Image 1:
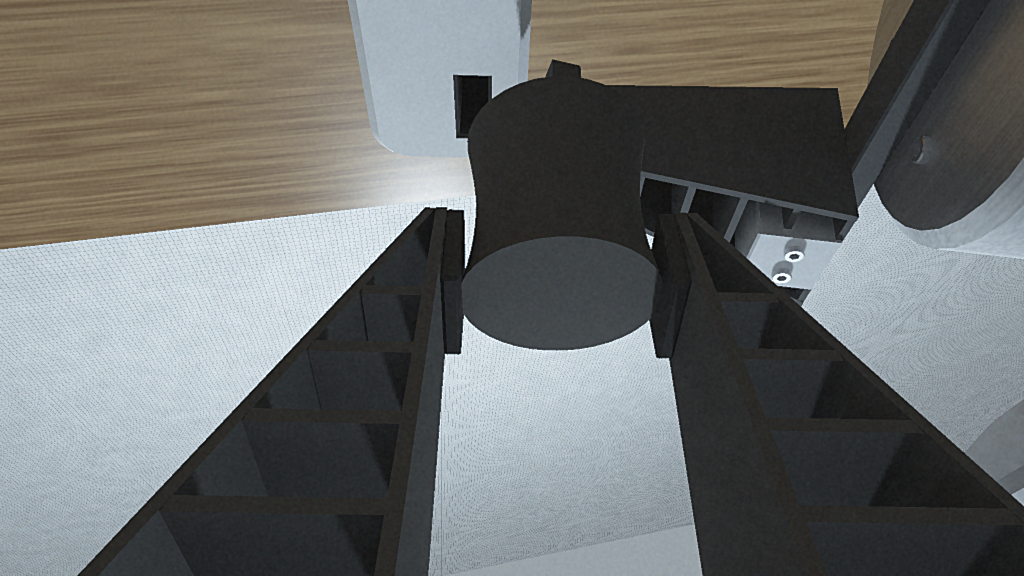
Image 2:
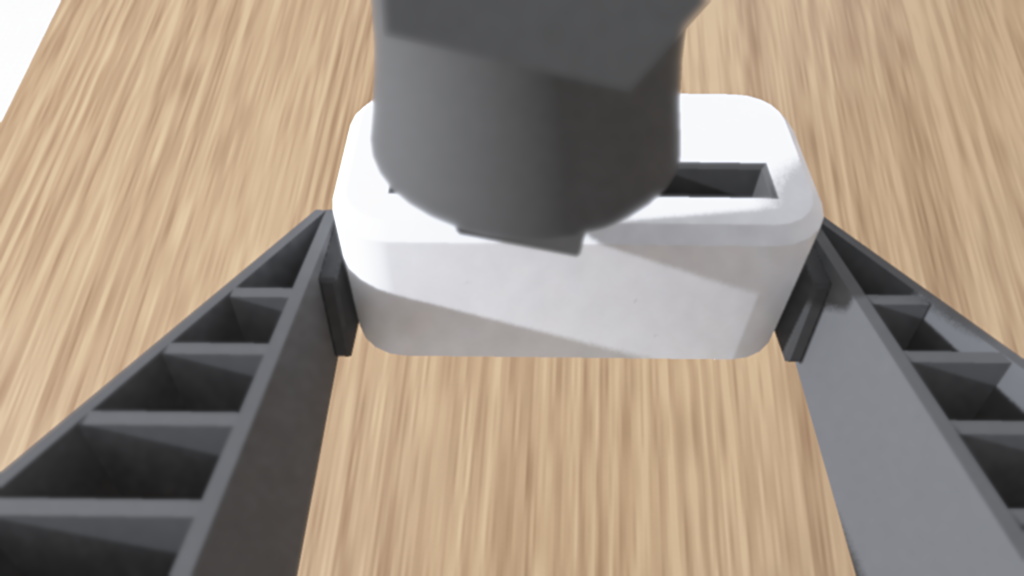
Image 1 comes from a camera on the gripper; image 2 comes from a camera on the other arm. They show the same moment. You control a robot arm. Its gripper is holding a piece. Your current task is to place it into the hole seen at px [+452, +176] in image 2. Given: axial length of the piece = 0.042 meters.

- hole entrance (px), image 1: [473, 108]
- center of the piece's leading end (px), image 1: [553, 91]
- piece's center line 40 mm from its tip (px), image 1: [560, 290]
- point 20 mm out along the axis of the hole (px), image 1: [468, 193]
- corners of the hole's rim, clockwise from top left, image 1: [456, 77], [488, 78], [488, 136], [459, 136]
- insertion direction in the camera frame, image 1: [0.01, -0.83, 0.55]
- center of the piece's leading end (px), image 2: [522, 230]
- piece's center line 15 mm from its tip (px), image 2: [525, 113]
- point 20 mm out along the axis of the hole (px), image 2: [443, 26]
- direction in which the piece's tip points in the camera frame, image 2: [-0.01, 0.66, 0.75]
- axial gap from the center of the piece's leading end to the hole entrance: 0.4 cm
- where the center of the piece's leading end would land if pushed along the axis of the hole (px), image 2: [521, 259]
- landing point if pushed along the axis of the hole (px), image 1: [553, 73]
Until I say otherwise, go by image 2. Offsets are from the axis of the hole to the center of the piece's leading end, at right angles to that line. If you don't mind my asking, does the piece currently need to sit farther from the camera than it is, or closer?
farther
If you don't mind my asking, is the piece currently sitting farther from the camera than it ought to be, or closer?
closer
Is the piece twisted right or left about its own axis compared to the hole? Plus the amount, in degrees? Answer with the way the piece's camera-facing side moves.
left, 13.8 deg
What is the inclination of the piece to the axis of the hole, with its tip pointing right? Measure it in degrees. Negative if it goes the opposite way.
0.0
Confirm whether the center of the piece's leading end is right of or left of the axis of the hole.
right
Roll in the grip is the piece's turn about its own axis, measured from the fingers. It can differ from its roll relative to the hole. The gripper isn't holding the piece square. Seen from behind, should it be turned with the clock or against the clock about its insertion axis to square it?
It should be turned against the clock.
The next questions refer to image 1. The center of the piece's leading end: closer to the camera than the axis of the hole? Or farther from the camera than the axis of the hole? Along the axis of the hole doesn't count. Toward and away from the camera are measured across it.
closer
